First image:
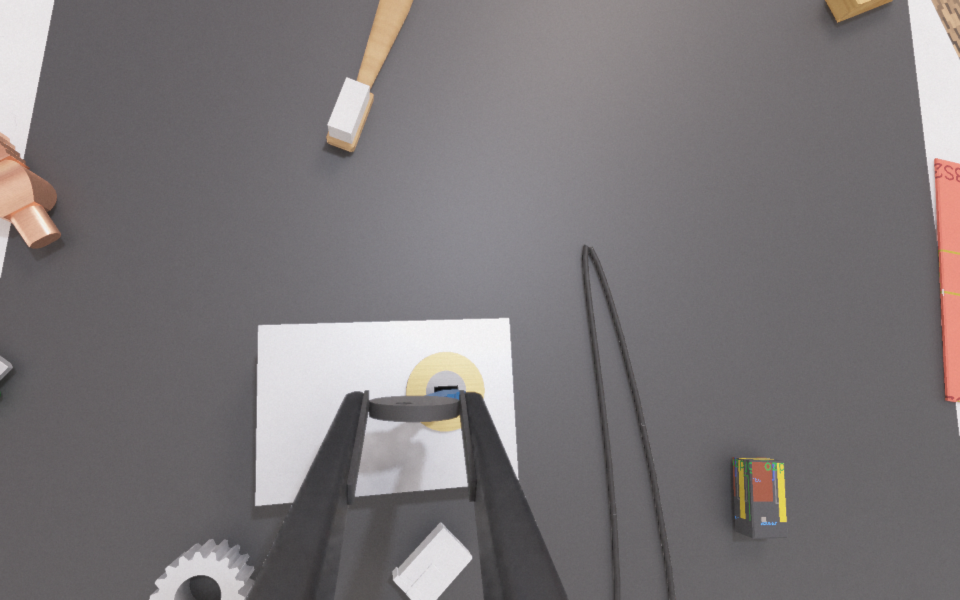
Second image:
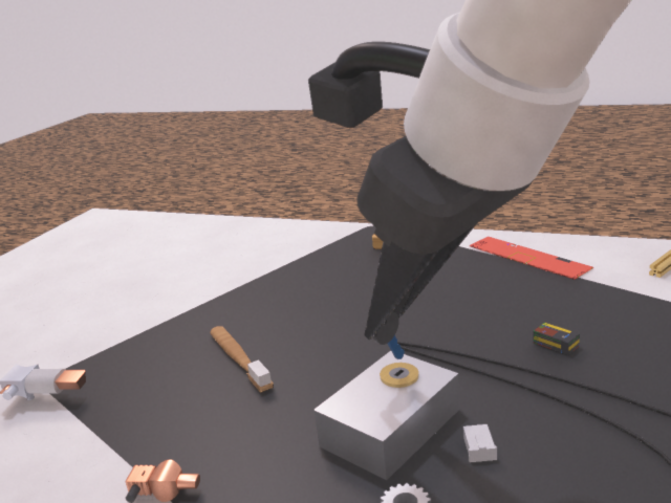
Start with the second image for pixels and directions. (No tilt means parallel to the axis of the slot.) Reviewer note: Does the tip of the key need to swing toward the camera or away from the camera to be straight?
The tip needs to swing 23° toward the camera.
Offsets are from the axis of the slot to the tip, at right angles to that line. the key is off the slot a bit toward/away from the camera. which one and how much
away, 1.1 mm
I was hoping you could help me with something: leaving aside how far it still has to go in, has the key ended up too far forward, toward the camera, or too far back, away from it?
back
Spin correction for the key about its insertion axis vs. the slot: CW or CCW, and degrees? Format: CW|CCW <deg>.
CCW 4
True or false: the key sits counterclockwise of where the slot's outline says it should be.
False.
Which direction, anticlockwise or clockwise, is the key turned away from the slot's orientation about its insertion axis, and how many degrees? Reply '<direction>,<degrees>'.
clockwise,4
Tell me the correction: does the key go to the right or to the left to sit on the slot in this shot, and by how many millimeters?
To the left, 2.0 millimeters
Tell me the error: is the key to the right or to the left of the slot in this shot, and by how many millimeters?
To the right, 2.0 millimeters
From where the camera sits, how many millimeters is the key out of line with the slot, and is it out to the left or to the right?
2.0 mm, to the right
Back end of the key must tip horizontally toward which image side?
Right
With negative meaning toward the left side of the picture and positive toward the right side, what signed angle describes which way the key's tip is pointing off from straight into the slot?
+13°
